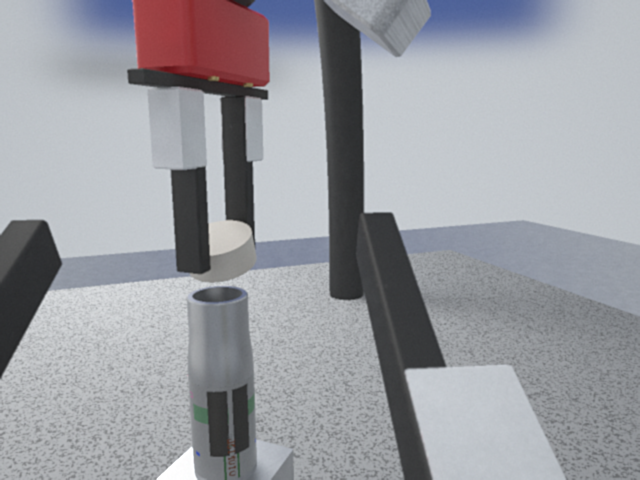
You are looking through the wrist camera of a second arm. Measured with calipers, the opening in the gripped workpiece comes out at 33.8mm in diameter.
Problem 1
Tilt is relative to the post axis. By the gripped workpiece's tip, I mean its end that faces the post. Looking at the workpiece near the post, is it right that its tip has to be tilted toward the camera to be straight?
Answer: Yes
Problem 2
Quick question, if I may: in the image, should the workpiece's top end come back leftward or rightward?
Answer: It should come back 9° rightward.
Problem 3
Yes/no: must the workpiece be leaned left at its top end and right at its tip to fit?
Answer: no
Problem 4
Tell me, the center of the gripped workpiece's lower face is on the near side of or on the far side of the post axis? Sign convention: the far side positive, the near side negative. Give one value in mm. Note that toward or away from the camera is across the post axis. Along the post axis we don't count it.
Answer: 7.9
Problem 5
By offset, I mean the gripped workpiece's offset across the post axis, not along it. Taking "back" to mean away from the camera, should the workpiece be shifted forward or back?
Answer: forward
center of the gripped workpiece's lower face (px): (222, 263)
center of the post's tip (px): (217, 294)
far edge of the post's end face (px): (217, 285)
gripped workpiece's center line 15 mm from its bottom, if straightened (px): (221, 236)
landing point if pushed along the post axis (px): (224, 289)
